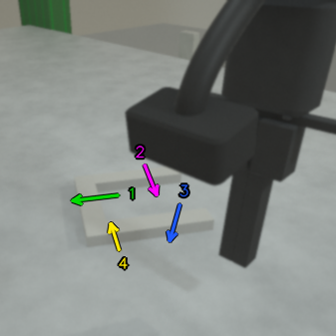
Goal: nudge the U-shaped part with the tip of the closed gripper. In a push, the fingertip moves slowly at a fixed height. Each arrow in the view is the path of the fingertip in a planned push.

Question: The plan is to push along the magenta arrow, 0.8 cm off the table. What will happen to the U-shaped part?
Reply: It slides, and turns clockwise by about 25° (seen from above).
